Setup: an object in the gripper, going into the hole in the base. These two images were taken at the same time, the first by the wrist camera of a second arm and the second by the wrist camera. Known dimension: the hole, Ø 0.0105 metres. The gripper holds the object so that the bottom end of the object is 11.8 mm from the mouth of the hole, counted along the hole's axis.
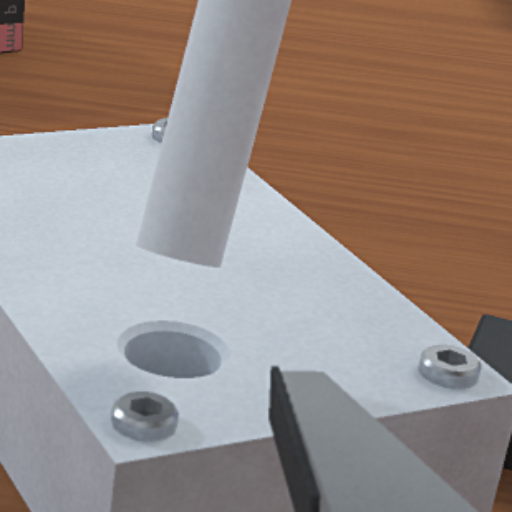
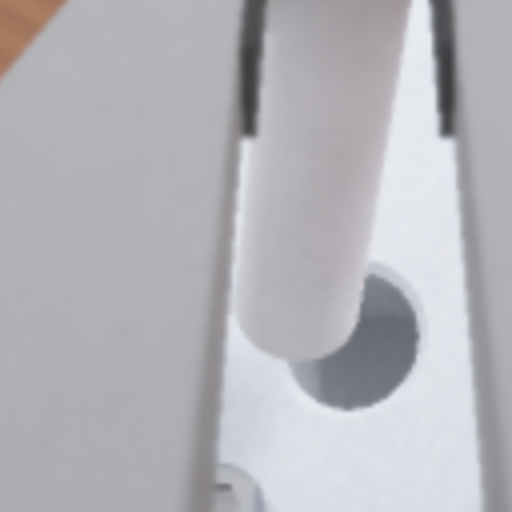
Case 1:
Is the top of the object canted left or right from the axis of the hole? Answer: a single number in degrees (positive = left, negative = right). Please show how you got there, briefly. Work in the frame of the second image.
Bottom at (296, 303)
30 mm back along its center line: (330, 50)
If it were straight, that would be at (182, 160)
The difference has a component of 136.9 px right
At about 15.8 px/mm, that's 136.9 / 15.8 = 8.7 mm
Its top leans asin(8.7 / 30) = 17° that way, so its bottom points left
Answer: -17

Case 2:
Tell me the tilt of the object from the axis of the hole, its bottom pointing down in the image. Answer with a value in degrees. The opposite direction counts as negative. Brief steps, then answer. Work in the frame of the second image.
Bottom at (296, 303)
30 mm back along its center line: (330, 50)
If it were straight, that would be at (182, 160)
The difference has a component of 110.9 px up in the image
At about 15.51 px/mm, that's 110.9 / 15.51 = 7.2 mm
Its top leans asin(7.2 / 30) = 14° that way, so its bottom points down in the image
Answer: 14

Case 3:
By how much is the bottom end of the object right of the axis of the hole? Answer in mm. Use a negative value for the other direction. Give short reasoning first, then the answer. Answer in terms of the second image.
Bottom at (296, 303), hole at (349, 337)
Gap along the axis ≈ 11.8 mm
Pushed straight in, it lands at (332, 348)
Its miss has a component of 17.3 px left
Scale that way ≈ 12.85 px/mm
Offset = 17.3 / 12.85 = 1.3 mm
Answer: -1.3
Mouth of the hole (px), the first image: (173, 348)
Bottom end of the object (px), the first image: (178, 255)
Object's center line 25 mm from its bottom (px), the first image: (240, 17)
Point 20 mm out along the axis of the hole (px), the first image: (195, 178)
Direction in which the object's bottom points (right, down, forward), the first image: [-0.24, 0.96, 0.11]
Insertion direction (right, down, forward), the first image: [-0.08, 0.89, 0.45]
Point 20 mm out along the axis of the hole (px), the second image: (288, 256)
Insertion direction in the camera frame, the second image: [0.21, 0.52, 0.83]
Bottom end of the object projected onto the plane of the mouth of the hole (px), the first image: (165, 354)

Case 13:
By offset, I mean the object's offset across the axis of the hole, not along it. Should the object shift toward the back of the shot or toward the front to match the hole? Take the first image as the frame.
Toward the back

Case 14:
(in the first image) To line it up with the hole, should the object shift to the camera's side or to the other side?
the other side
